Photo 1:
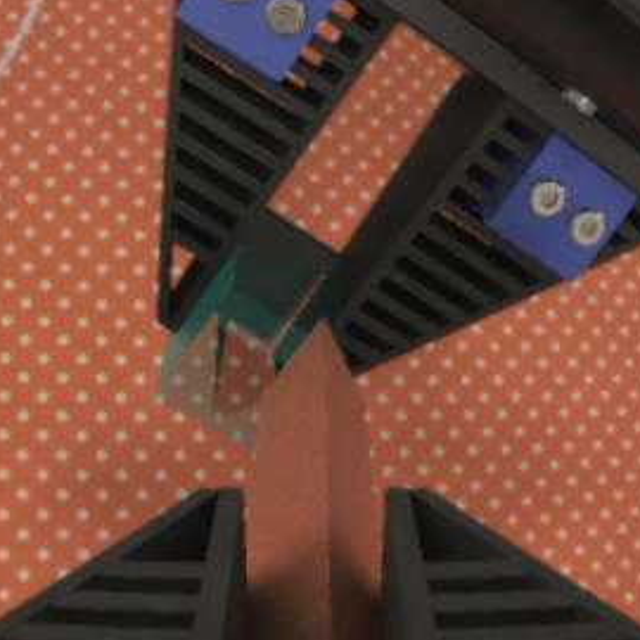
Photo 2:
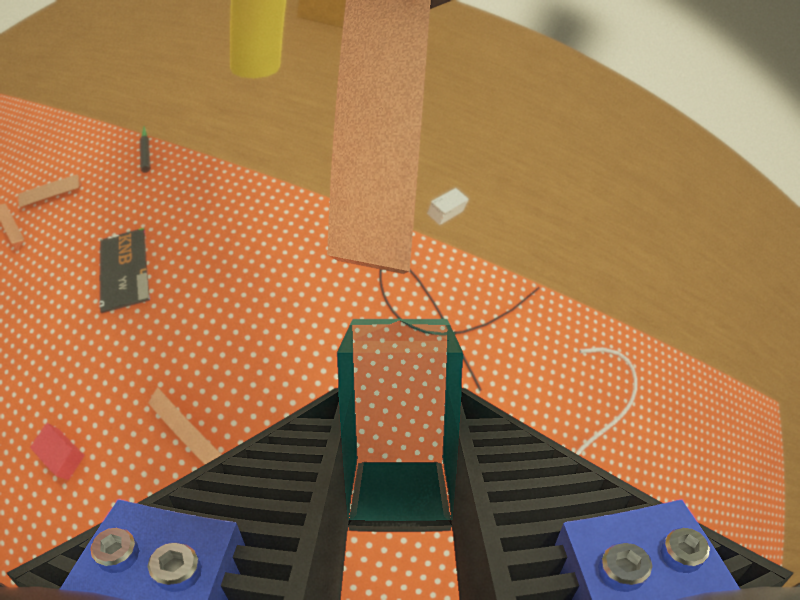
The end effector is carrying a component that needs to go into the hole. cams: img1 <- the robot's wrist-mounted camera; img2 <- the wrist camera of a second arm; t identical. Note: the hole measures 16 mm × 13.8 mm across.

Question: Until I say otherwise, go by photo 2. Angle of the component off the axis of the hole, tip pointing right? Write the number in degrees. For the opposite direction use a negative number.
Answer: -4
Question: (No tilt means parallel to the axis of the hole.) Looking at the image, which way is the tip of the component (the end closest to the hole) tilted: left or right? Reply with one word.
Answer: left
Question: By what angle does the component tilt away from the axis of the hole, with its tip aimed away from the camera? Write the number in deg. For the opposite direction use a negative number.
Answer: +5
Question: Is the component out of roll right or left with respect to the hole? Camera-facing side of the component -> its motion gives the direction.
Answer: left
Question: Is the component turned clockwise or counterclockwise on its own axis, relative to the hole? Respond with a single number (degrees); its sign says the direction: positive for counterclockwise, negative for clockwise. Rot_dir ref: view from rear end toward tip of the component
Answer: -31
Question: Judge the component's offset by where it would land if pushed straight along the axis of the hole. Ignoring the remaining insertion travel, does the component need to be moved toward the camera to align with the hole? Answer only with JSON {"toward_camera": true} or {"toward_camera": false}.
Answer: {"toward_camera": false}
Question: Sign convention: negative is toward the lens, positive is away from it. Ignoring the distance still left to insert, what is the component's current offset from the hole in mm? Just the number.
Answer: -13.0
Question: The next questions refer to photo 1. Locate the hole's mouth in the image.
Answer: (248, 377)
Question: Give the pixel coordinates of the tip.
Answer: (316, 370)
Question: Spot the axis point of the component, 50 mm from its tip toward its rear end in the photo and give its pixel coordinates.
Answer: (318, 634)
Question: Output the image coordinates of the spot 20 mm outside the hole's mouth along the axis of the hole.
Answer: (240, 463)
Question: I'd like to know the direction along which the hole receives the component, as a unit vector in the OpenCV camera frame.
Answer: [-0.02, -0.47, 0.88]
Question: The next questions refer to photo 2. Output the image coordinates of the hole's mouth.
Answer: (399, 333)
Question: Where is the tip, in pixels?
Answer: (381, 264)
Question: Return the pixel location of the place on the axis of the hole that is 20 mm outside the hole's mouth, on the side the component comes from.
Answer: (399, 214)
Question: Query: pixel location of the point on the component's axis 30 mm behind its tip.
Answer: (398, 43)
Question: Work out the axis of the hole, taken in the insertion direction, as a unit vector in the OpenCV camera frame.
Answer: [0.00, 0.98, 0.19]
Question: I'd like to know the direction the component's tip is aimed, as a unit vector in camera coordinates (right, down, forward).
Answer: [-0.07, 0.96, 0.28]
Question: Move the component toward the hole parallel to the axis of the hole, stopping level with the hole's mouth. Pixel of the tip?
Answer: (382, 358)
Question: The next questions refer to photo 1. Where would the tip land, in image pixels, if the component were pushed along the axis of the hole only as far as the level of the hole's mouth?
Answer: (315, 319)
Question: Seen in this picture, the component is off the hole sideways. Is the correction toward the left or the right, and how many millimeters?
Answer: Toward the left, 9.0 mm
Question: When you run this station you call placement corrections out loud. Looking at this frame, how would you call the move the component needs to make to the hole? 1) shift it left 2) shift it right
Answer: 1
